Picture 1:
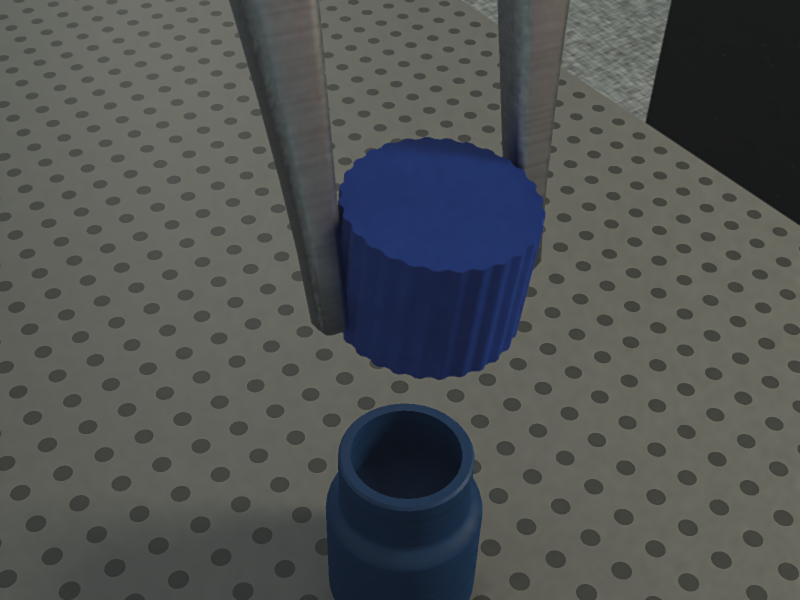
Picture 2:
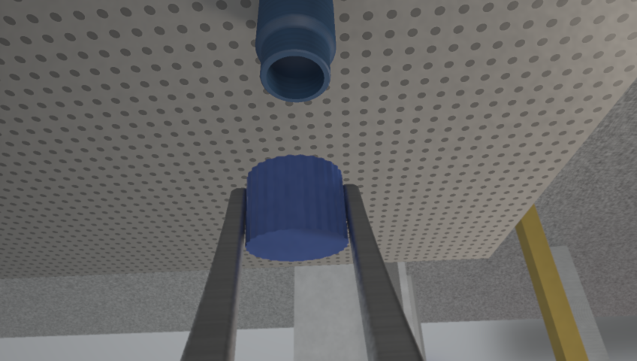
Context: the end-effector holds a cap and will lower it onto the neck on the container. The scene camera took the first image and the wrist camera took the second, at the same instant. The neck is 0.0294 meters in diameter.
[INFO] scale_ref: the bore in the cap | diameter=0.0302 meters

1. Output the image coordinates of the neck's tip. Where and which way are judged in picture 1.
[406, 453]

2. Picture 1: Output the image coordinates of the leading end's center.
[425, 307]

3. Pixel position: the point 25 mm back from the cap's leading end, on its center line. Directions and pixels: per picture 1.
[442, 202]

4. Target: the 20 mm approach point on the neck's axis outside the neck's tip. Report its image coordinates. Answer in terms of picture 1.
[408, 390]

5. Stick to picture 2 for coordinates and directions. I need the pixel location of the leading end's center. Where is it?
[294, 179]

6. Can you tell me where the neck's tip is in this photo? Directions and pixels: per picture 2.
[295, 78]

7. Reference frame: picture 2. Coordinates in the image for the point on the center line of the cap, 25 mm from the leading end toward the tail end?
[297, 245]

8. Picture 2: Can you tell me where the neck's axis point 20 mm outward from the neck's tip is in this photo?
[294, 115]

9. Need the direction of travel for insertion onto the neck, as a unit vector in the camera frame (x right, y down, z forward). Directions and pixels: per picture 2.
[-0.02, -0.85, 0.53]

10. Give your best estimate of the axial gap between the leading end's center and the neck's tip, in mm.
46.3 mm

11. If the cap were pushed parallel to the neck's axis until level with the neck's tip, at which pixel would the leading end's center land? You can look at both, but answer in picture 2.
[296, 86]

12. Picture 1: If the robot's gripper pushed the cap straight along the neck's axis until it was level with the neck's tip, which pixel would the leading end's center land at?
[417, 466]

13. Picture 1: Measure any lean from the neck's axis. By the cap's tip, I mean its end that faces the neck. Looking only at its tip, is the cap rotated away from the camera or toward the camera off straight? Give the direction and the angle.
Away from the camera, 2°

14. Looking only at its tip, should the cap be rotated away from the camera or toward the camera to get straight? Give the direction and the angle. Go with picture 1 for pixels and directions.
Toward the camera, 2°

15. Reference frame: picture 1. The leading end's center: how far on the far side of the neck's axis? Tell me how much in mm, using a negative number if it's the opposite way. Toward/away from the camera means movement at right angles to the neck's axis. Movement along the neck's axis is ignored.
-3.6

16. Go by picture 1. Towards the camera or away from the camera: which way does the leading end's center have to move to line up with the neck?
Away

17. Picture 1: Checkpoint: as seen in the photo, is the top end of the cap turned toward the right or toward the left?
right

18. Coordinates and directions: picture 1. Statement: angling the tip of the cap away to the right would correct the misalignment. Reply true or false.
true

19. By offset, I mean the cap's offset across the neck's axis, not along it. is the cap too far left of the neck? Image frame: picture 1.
no

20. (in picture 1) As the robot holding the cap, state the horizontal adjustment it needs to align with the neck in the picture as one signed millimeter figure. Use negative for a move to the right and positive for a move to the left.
+2.4 mm

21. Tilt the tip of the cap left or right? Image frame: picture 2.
Right
